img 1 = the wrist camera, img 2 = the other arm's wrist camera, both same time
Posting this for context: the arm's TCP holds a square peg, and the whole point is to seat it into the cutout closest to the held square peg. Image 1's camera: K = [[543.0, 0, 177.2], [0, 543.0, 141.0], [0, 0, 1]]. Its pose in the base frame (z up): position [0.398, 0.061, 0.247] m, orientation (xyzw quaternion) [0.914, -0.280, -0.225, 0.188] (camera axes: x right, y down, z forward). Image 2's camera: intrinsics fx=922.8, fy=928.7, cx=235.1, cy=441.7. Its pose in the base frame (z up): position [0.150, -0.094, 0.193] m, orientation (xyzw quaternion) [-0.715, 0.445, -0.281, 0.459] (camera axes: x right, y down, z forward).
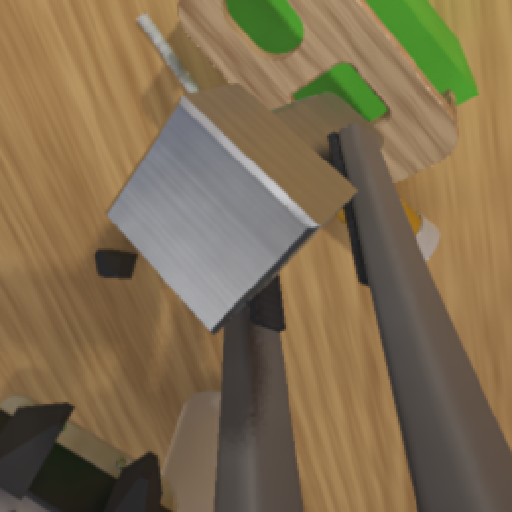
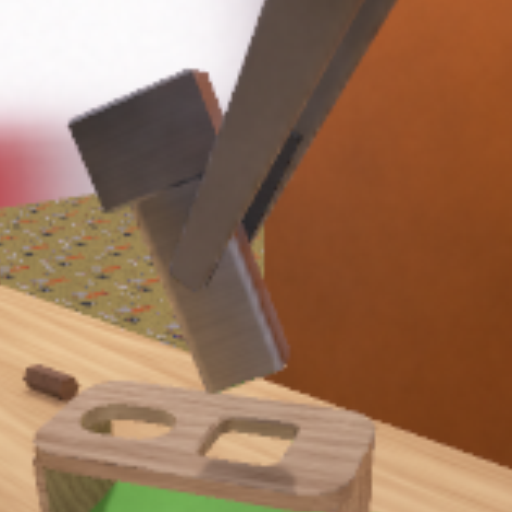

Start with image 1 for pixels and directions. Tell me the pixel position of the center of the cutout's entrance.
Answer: (337, 107)

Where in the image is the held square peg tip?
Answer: (332, 141)

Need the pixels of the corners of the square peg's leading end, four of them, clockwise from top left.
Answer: (327, 88), (387, 139), (336, 192), (282, 142)

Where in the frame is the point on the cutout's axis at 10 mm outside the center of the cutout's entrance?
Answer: (333, 123)

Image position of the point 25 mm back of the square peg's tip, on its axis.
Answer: (298, 161)

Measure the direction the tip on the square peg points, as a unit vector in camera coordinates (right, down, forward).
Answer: [0.56, -0.19, 0.81]

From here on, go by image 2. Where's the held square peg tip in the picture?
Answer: (249, 370)

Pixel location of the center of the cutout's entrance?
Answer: (247, 438)

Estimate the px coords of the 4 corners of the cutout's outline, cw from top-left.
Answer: (223, 414), (300, 425), (274, 465), (192, 452)

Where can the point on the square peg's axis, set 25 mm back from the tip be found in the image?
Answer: (213, 279)

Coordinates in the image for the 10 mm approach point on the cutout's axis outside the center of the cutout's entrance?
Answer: (246, 405)

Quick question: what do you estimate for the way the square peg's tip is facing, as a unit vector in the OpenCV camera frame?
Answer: [0.36, 0.88, 0.30]

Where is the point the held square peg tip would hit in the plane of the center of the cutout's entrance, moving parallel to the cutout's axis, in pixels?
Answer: (251, 438)

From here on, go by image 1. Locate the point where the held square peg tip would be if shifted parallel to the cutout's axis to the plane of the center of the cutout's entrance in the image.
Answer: (340, 108)

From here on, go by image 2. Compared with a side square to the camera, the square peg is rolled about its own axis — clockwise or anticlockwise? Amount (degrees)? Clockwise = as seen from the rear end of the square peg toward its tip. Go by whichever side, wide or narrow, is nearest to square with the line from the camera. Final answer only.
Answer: Clockwise, 10°

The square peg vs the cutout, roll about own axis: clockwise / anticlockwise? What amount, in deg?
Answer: Anticlockwise, 17°

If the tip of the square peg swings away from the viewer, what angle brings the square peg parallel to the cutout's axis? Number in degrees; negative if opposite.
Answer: 10

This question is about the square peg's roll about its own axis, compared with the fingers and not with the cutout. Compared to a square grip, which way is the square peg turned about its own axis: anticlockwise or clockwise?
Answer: Anticlockwise

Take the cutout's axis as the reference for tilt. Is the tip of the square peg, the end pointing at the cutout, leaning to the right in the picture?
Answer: Yes

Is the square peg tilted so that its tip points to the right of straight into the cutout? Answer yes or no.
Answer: yes

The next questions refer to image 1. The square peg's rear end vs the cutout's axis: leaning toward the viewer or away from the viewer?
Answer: Toward

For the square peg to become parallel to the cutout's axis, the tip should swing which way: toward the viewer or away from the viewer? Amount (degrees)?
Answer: Toward, 16°
